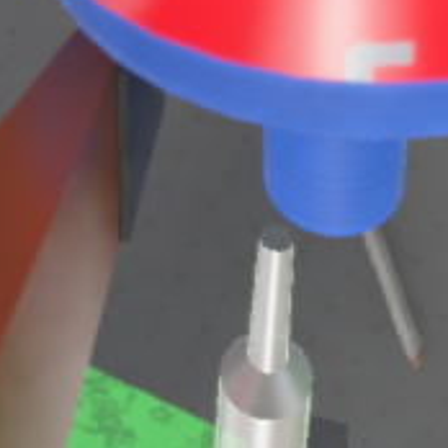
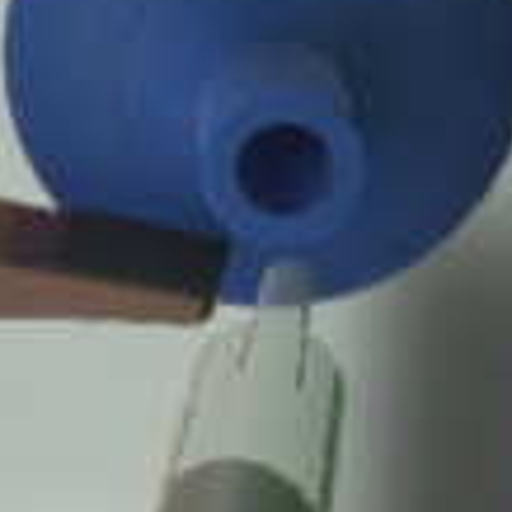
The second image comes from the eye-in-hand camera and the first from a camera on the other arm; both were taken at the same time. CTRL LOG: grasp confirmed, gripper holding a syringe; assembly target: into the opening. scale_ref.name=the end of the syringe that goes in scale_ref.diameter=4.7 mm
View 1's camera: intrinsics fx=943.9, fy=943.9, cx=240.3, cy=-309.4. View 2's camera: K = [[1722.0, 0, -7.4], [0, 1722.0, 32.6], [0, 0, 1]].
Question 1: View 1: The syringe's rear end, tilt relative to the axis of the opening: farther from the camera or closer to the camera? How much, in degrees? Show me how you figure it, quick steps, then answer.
Tip at [276, 237]
30 mm back along its center line: [260, 443]
If it were straight, that would be at [275, 409]
The difference has a component of 36.2 px closer to the camera
At about 9.03 px/mm, that's 36.2 / 9.03 = 4.0 mm
Its rear end leans asin(4.0 / 30) = 8° that way, so its tip points farther from the camera
Answer: 8° closer
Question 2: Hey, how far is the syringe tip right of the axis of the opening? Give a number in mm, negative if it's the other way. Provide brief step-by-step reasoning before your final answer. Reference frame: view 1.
Tip at [276, 237], opening at [333, 175]
Gap along the axis ≈ 10.8 mm
Pushed straight in, it lands at [277, 166]
Its miss has a component of 55.9 px left
Scale that way ≈ 9.43 px/mm
Offset = 55.9 / 9.43 = 5.9 mm
Answer: -5.9
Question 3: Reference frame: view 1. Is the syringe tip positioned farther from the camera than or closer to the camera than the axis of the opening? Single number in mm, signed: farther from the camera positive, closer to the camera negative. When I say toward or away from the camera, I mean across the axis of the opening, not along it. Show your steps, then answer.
View 1: tip at [276, 237], opening at [333, 175]
View 2: tip at [289, 281], opening at [284, 169]
Let g be the gap along the axis, d the offset away from view 1's camera, and s the offset to the right in view 1
s ≈ -5.9 mm
In view 1 it looks 6.7 mm out along the axis: 0.65 g - 0.76 d - 0.03 s = 6.7
In view 2 it looks -1.3 mm across the axis (right is positive): 0.94 d + 0.34 s = -1.3
Solving: g = 10.9 mm, d = 0.8 mm
Answer: 0.8
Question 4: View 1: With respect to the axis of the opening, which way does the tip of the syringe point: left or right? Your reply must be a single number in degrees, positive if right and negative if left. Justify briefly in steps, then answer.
Tip at [276, 237]
30 mm back along its center line: [260, 443]
If it were straight, that would be at [275, 409]
The difference has a component of 12.9 px left
At about 8.25 px/mm, that's 12.9 / 8.25 = 1.6 mm
Its rear end leans asin(1.6 / 30) = 3° that way, so its tip points right
Answer: 3
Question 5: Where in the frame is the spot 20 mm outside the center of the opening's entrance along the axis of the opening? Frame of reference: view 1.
[328, 304]
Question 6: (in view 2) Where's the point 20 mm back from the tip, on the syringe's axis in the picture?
[266, 393]
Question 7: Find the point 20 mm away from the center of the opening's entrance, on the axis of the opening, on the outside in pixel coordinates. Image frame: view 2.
[299, 252]
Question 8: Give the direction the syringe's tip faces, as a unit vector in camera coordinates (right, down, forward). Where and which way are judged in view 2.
[0.24, -0.26, 0.93]
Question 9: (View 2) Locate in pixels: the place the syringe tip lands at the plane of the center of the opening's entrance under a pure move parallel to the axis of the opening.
[281, 235]
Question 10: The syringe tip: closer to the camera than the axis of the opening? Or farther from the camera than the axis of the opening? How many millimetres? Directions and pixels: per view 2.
5.9 mm farther
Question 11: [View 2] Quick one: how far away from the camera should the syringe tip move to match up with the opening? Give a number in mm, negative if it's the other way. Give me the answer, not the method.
-5.9
